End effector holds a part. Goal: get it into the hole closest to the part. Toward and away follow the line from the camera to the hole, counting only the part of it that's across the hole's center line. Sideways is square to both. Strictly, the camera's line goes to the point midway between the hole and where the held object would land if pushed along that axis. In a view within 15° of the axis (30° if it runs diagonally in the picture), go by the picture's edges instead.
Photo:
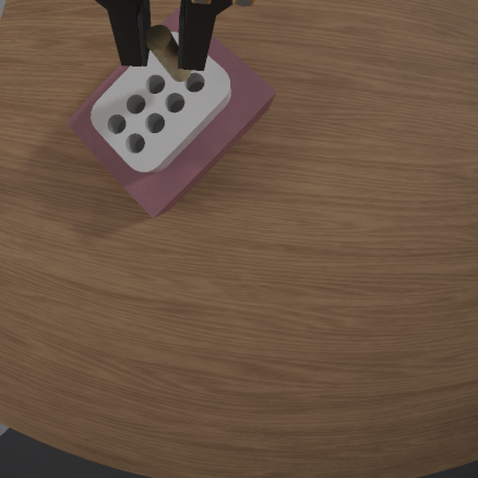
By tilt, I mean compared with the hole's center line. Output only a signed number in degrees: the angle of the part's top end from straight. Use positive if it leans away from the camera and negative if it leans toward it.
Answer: 2

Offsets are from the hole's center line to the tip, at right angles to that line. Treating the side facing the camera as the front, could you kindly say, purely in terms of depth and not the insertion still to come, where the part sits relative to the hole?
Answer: Behind it

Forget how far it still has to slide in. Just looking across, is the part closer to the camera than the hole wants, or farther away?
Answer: farther away

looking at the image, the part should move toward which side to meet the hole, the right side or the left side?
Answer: the right side

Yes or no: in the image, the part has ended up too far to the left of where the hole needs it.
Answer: Yes

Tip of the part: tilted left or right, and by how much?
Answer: Right by 2°

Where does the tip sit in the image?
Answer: (180, 71)

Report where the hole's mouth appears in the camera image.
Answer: (194, 82)

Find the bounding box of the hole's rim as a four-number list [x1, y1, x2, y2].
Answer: [184, 72, 204, 92]

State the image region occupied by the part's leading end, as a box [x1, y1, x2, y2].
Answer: [170, 61, 191, 81]

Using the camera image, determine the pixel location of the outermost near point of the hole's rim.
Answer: (198, 91)

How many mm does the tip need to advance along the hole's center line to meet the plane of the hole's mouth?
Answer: 17.6 mm

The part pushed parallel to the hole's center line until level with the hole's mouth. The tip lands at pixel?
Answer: (185, 80)

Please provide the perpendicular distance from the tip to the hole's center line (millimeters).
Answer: 5.4
